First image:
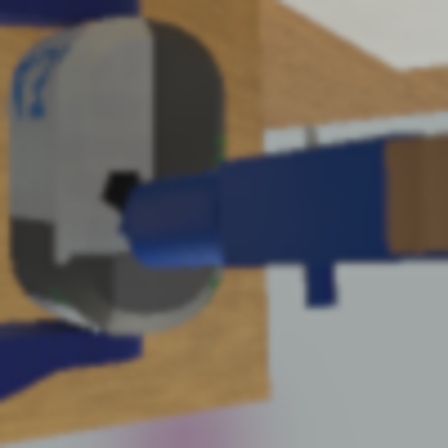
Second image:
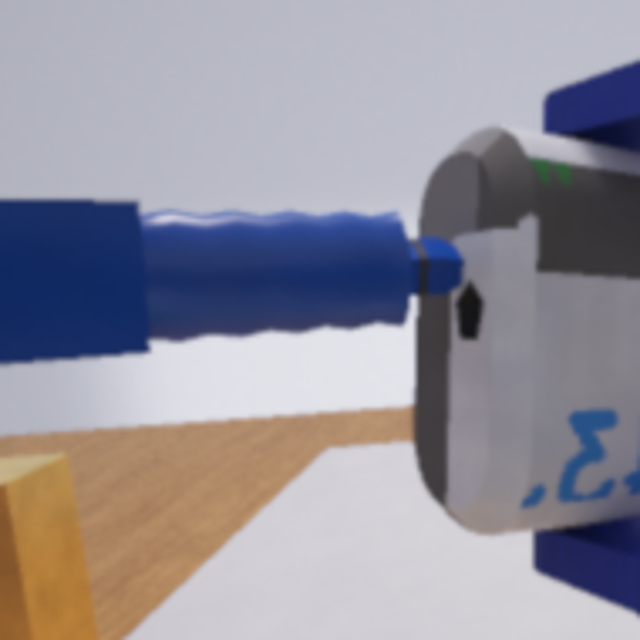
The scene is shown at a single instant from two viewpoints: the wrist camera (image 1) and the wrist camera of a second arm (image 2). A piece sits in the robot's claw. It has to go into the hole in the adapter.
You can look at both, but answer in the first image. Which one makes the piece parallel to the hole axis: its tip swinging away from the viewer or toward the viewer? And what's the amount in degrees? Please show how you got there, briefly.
Tip at x=132, y=225
30 mm back along its center line: x=298, y=209
If it were straight, that would be at x=274, y=244
The difference has a component of 21.5 px away from the viewer
At about 10.64 px/mm, that's 21.5 / 10.64 = 2.0 mm
Its back end leans asin(2.0 / 30) = 4° that way, so its tip points toward the viewer
Answer: 4° away
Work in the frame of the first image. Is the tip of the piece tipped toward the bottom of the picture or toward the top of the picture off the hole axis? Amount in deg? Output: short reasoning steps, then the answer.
Tip at x=132, y=225
30 mm back along its center line: x=298, y=209
If it were straight, that would be at x=274, y=244
The difference has a component of 36.9 px toward the top of the picture
At about 11.94 px/mm, that's 36.9 / 11.94 = 3.1 mm
Its back end leans asin(3.1 / 30) = 6° that way, so its tip points toward the bottom of the picture
Answer: 6° down
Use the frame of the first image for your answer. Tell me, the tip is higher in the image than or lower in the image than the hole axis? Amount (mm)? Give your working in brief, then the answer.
Tip at x=132, y=225, hole at x=124, y=191
Gap along the axis ≈ 0.9 mm
Pushed straight in, it lands at x=128, y=225
Its miss has a component of 32.9 px toward the bottom of the picture
Scale that way ≈ 9.66 px/mm
Offset = 32.9 / 9.66 = 3.4 mm
Answer: 3.4 mm lower
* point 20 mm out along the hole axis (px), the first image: x=210, y=197
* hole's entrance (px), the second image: x=469, y=312
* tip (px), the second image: x=456, y=267
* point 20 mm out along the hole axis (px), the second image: x=191, y=301
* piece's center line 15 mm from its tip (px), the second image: x=253, y=274
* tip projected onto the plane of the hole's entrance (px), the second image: x=467, y=268
